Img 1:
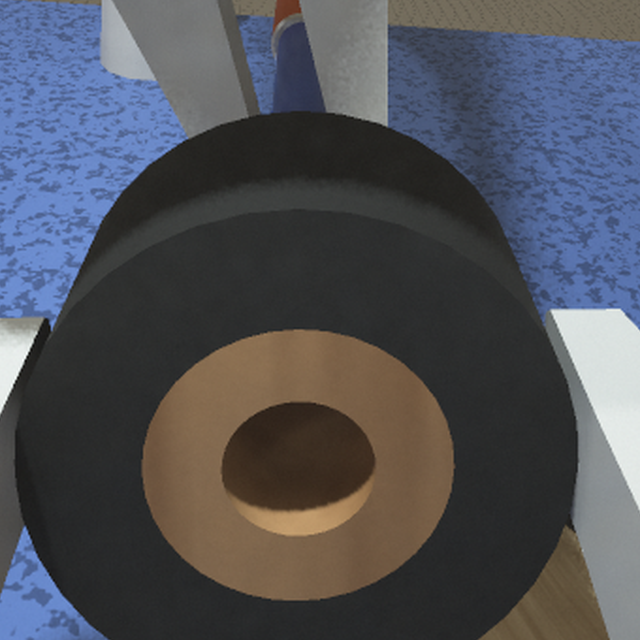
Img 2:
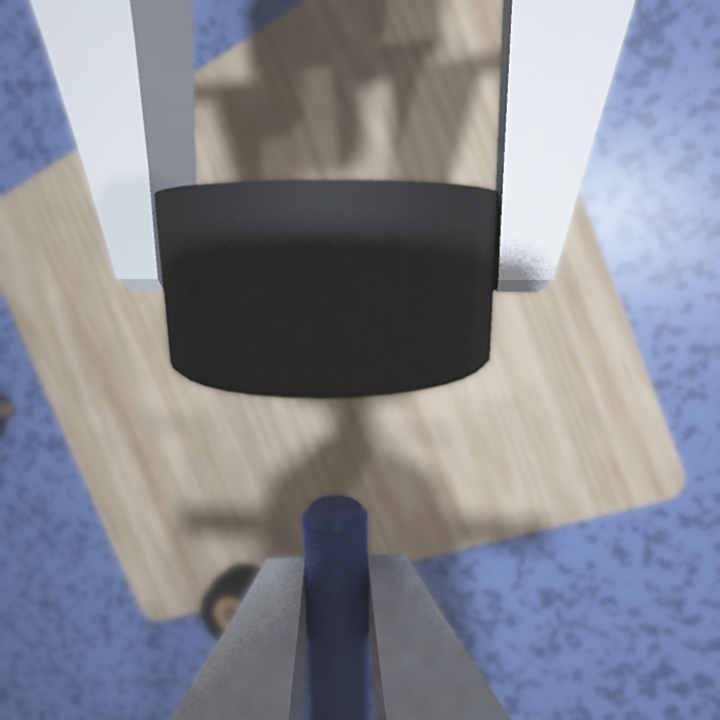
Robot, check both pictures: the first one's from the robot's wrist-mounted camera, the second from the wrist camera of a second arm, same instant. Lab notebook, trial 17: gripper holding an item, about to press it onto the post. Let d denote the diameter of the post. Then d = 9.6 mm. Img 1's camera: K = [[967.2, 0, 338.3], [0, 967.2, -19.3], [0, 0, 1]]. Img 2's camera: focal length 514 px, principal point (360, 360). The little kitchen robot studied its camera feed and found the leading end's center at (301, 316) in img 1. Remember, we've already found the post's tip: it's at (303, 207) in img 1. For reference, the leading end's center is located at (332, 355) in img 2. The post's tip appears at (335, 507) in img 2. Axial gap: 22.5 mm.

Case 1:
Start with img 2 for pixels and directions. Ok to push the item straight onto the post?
Yes. It's lined up and straight, so slide it straight on.

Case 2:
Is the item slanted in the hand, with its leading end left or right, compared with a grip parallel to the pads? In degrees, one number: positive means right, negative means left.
0
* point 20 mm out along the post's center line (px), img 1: (302, 299)
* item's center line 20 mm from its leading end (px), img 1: (298, 466)
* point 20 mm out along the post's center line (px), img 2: (332, 373)
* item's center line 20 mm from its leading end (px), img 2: (329, 201)
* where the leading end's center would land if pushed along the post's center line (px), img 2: (336, 506)
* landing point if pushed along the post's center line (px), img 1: (302, 210)
